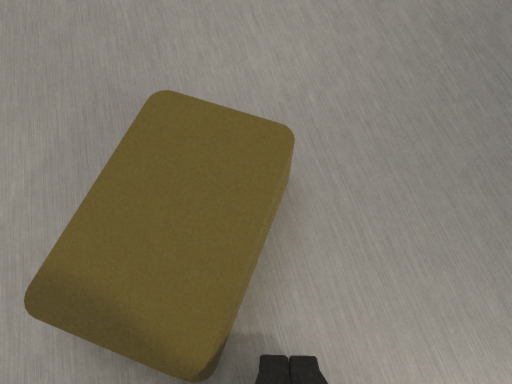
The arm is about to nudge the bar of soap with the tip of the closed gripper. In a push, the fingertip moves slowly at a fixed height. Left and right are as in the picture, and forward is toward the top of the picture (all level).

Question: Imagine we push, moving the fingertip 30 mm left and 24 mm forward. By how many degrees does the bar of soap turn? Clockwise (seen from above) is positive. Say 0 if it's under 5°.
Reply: 16
